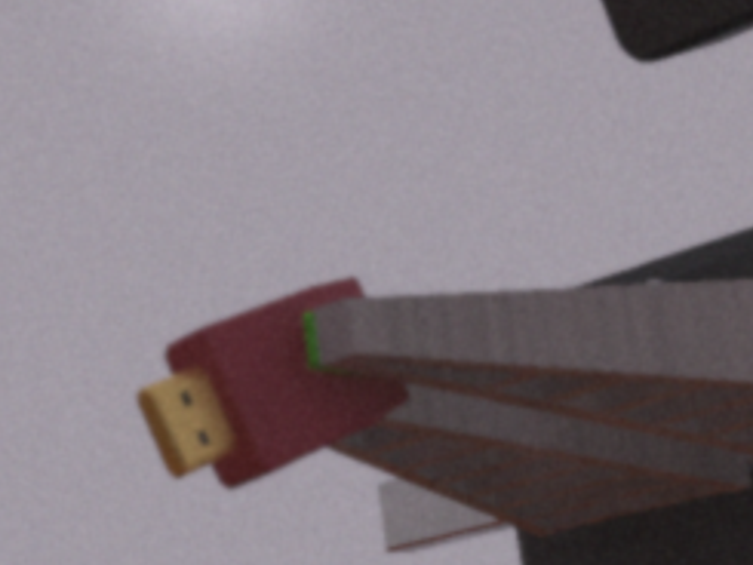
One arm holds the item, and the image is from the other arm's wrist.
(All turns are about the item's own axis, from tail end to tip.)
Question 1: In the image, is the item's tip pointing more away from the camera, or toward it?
toward
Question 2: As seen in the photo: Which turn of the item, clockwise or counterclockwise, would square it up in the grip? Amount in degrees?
clockwise, 4°
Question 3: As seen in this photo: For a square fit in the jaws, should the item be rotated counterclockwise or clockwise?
clockwise
